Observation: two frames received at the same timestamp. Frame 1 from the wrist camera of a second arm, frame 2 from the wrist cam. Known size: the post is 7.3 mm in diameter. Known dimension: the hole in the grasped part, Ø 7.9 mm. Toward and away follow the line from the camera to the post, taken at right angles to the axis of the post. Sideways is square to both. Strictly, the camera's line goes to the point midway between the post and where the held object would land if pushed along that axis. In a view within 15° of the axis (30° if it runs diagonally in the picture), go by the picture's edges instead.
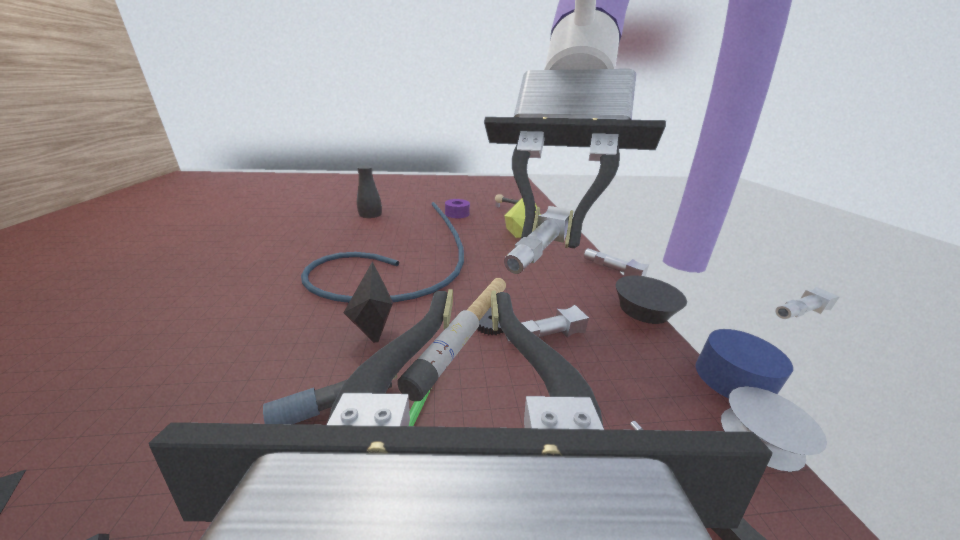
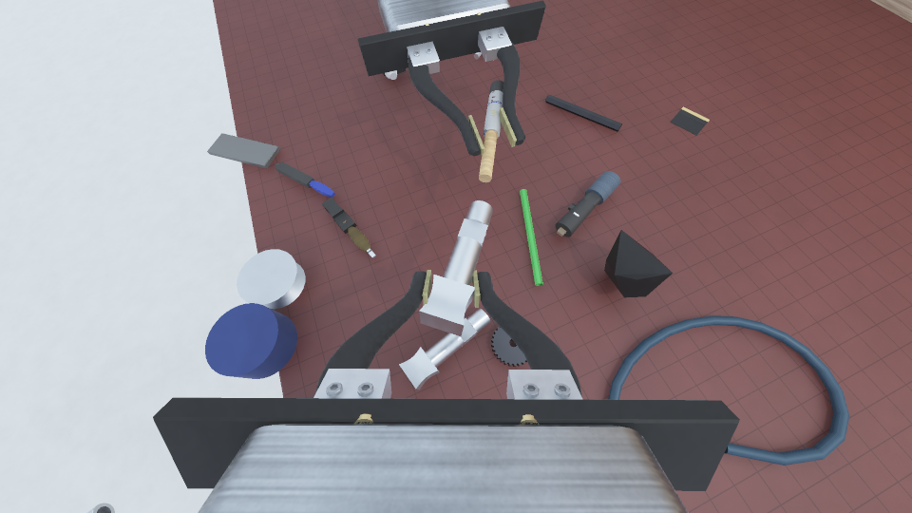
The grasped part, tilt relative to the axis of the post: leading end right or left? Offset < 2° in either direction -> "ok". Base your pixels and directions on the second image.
Right
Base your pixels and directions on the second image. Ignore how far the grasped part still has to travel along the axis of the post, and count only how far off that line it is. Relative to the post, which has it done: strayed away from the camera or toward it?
toward
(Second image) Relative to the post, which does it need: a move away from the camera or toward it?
away
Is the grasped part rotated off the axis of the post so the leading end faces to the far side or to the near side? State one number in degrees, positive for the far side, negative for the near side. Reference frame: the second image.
7
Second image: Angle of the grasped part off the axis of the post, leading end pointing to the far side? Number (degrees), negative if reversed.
7
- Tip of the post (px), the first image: [499, 284]
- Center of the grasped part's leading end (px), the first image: [513, 264]
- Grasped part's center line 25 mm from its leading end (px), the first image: [533, 245]
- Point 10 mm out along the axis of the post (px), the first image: [506, 275]
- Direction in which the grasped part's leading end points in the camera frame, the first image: [-0.56, 0.48, -0.67]
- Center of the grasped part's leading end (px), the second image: [481, 208]
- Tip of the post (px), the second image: [484, 178]
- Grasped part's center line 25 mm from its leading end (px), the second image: [468, 245]
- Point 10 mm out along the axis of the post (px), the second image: [482, 193]
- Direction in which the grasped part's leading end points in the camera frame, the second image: [0.30, -0.81, 0.50]
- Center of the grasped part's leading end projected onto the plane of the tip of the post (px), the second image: [486, 176]
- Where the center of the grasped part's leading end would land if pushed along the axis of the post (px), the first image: [498, 281]
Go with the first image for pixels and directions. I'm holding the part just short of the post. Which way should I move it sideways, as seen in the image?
Right.
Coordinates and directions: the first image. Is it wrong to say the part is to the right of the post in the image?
Yes
